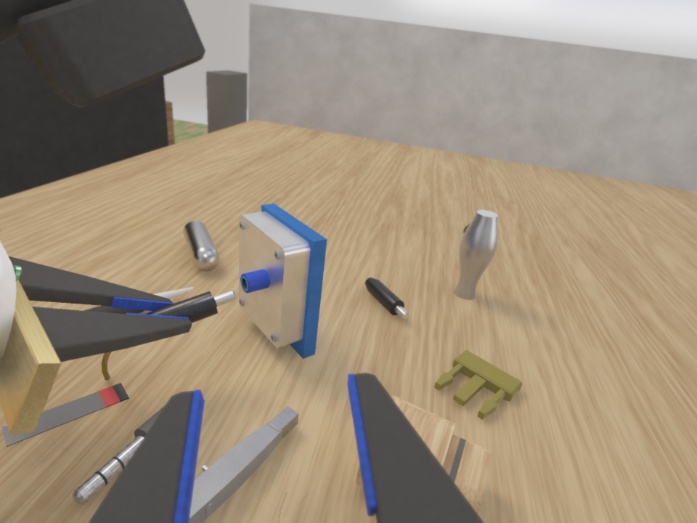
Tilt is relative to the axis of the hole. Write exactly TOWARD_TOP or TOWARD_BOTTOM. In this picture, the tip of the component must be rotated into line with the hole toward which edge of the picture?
TOWARD_BOTTOM
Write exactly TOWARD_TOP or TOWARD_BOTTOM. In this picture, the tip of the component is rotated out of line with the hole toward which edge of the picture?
TOWARD_TOP
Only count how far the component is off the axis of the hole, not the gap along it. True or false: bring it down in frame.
False
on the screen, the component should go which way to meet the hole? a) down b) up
b
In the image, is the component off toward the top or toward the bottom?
Bottom
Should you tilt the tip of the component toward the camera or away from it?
away
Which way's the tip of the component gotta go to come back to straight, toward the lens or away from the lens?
Away
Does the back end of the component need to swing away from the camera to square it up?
No
